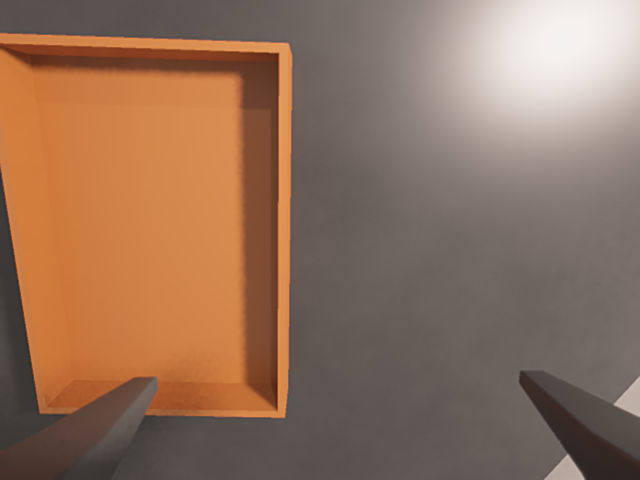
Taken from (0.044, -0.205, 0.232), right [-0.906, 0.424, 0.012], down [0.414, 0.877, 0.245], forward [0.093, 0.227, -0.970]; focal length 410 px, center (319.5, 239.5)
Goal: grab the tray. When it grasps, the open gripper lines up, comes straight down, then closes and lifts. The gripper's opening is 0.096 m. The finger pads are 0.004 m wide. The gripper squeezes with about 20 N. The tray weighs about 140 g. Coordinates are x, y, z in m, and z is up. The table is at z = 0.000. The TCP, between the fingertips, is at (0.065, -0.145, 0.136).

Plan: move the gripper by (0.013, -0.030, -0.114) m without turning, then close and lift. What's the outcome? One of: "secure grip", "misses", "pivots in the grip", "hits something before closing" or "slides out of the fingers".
secure grip

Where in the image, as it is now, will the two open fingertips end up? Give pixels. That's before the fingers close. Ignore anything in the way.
(188, 219) and (372, 216)

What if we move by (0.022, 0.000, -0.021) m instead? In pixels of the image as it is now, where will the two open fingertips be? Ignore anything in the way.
(124, 368) and (423, 364)

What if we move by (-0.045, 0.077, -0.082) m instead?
(379, 375) and (573, 372)

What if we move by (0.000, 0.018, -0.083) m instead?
(243, 311) and (446, 308)

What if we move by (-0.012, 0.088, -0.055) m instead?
(331, 459) and (548, 455)
